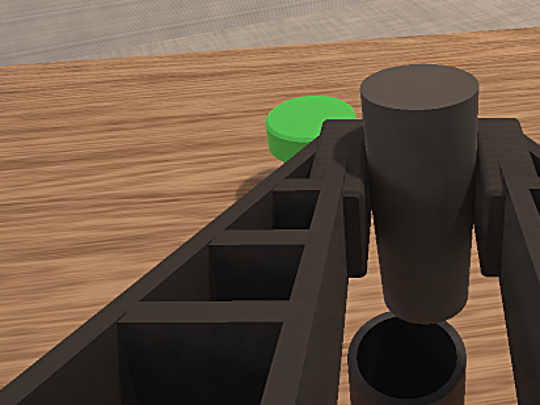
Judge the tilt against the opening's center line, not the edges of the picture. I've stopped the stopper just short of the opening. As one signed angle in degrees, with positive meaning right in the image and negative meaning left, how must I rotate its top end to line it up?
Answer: 2°
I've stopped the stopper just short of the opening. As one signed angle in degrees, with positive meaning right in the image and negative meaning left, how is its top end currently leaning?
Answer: -2°
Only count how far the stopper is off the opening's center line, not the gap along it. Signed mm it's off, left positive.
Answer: -2.7 mm
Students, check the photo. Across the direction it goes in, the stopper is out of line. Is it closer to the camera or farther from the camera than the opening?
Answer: Farther
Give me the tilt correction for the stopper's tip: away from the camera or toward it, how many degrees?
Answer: Away from the camera, 5°
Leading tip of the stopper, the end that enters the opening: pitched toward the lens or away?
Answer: Toward the lens
